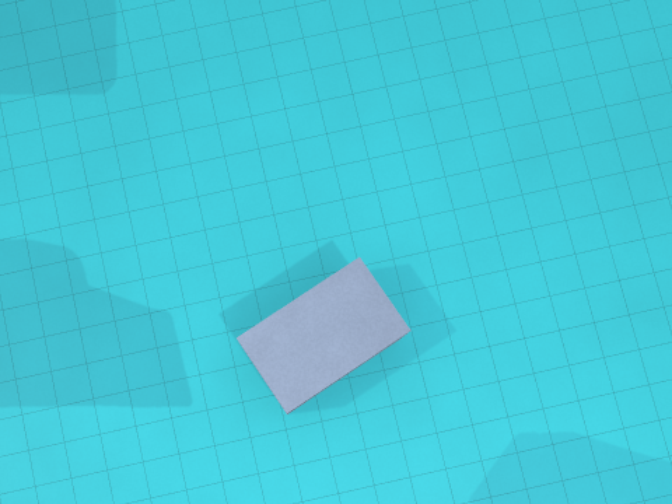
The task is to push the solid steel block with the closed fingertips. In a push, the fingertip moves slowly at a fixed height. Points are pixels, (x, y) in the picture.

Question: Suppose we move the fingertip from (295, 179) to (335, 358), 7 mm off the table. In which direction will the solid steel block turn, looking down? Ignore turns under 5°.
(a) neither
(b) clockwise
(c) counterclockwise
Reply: b
